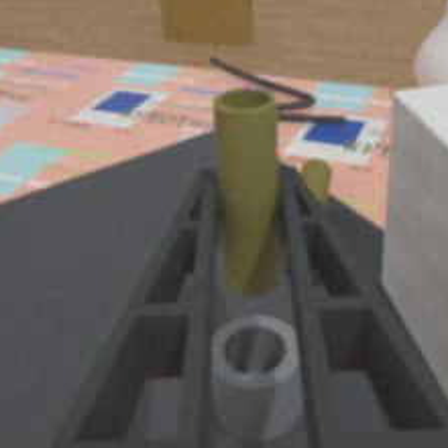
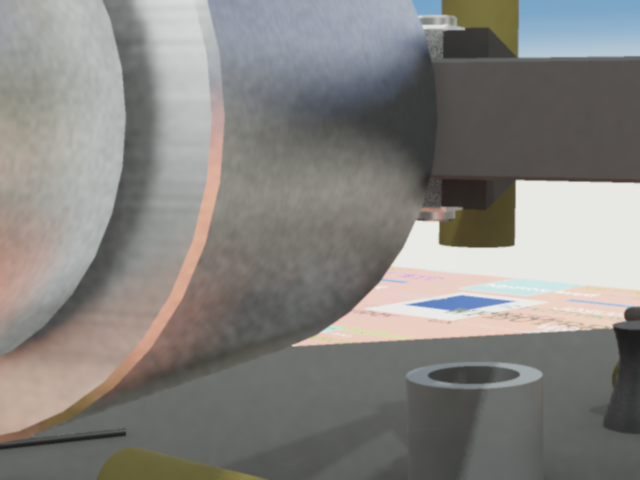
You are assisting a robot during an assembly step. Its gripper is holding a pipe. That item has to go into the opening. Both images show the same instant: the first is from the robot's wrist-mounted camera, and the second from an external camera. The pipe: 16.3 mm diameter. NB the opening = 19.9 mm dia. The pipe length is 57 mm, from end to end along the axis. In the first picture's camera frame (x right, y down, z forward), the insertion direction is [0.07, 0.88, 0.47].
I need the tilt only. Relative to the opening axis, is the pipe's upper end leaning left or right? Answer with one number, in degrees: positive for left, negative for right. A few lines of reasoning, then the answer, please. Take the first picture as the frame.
Lower end at [252, 277]
50 mm back along its center line: [245, 124]
If it were straight, that would be at [240, 127]
The difference has a component of 5.8 px right
At about 3.92 px/mm, that's 5.8 / 3.92 = 1.5 mm
Its upper end leans asin(1.5 / 50) = 2° that way, so its lower end points left
So: -2

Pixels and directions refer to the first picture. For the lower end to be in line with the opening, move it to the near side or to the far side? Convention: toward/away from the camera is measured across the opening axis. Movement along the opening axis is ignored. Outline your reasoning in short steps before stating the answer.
The first picture: lower end at [252, 277], opening at [254, 349]
The second picture: lower end at [476, 244], opening at [473, 374]
Let g be the gap along the axis, d the offset away from the first picture's camera, and s the offset to the right in the first picture
s ≈ 0.9 mm
In the first picture it looks 19.9 mm out along the axis: 0.67 g + 0.74 d = 19.9
In the second picture it looks 27.7 mm out along the axis: 0.98 g + 0.19 d - 0.06 s = 27.7
Solving: g = 28.0 mm, d = 1.5 mm
So: near side

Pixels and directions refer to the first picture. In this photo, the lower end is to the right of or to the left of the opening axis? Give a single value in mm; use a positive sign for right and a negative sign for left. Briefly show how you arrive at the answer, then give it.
Lower end at [252, 277], opening at [254, 349]
Gap along the axis ≈ 28.1 mm
Pushed straight in, it lands at [257, 345]
Its miss has a component of 2.9 px right
Scale that way ≈ 3.17 px/mm
Offset = 2.9 / 3.17 = 0.9 mm
So: 0.9
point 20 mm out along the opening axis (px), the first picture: [250, 301]
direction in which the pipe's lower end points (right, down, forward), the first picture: [0.04, 0.89, 0.45]
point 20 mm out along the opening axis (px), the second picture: [471, 282]
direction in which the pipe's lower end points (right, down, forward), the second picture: [0.00, 1.00, 0.09]
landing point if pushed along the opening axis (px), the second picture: [479, 373]

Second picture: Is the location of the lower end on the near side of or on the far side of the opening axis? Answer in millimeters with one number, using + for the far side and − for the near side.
1.1

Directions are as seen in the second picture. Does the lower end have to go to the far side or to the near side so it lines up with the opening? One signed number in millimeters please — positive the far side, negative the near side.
-1.1

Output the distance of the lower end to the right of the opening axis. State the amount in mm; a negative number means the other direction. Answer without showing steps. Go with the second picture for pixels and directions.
1.3
